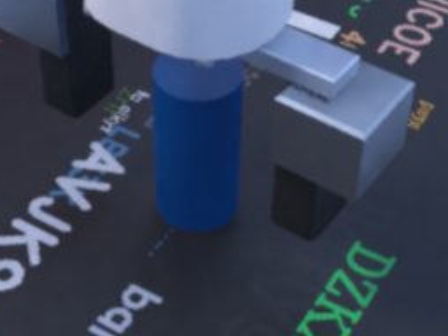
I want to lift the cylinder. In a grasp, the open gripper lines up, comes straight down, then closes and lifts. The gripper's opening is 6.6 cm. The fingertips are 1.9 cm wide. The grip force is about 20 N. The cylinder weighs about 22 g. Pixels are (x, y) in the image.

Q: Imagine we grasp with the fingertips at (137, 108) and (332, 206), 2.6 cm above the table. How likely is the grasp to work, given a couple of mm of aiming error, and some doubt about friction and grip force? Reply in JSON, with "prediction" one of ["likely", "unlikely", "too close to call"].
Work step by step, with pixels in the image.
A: Way in: clear.
The fingers overlap it by 2.5 cm from their tips.
Width at the pads: 2.4 cm
Once gripped, the pads press on it head-on.
Weight: about 22 g
Center of mass: (197, 139), 0.1 cm horizontally from the middle of where it's gripped
The pads can hold that.
Answer: {"prediction": "likely"}
